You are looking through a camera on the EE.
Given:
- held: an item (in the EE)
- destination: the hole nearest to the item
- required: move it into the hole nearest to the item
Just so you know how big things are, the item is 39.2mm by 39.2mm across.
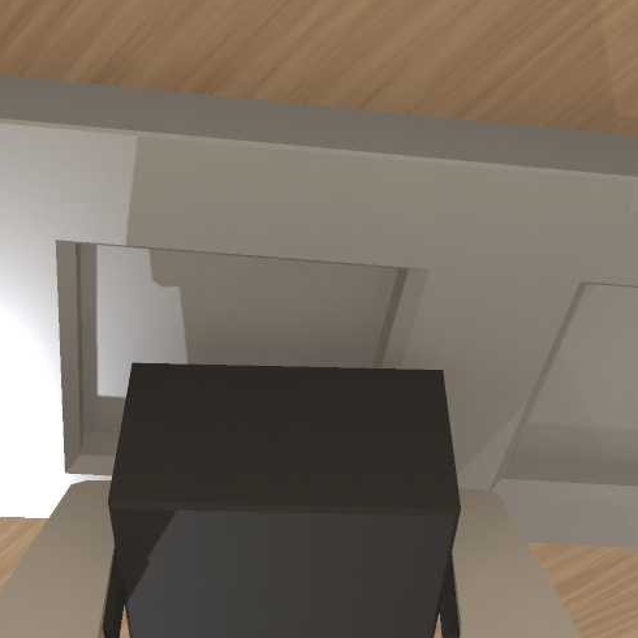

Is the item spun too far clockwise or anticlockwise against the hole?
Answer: anticlockwise
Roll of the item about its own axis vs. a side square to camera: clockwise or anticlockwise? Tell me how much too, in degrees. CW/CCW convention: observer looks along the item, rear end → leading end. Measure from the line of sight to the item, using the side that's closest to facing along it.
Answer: 0°
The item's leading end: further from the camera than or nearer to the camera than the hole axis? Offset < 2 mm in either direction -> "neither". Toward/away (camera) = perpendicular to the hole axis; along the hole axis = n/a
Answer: further
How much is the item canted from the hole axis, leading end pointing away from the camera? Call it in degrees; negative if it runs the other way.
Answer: 2
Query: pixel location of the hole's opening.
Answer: (230, 381)
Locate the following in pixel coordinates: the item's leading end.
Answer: (285, 463)
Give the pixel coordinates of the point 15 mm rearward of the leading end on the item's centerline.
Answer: (283, 552)
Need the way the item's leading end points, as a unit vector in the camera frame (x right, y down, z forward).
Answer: [0.01, -0.69, 0.73]
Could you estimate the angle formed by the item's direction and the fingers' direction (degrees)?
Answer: 2
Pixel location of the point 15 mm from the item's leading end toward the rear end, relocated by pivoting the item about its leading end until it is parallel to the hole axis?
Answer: (288, 555)
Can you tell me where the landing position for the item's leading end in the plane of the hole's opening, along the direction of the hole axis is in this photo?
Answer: (284, 446)
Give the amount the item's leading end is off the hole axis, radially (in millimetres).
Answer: 15.6
